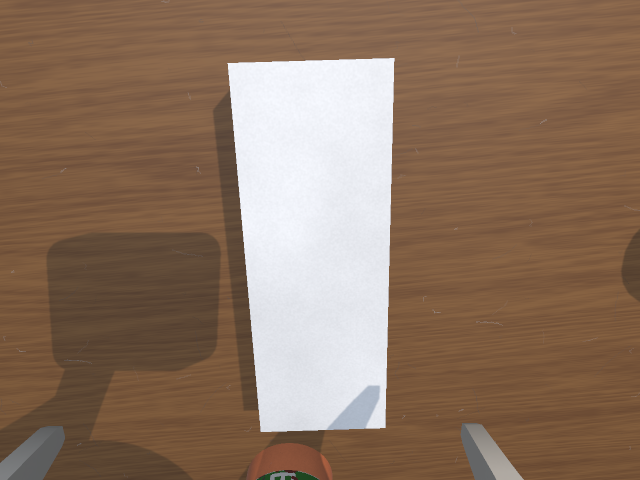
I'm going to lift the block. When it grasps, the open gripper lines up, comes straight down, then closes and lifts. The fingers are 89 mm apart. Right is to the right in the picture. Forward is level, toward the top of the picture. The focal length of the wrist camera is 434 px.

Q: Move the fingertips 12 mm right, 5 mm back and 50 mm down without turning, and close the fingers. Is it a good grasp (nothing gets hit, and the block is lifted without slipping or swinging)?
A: Yes

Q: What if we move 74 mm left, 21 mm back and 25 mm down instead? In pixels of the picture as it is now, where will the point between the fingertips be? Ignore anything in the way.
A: (22, 428)

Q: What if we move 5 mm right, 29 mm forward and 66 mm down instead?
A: (295, 221)

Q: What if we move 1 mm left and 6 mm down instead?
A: (262, 412)
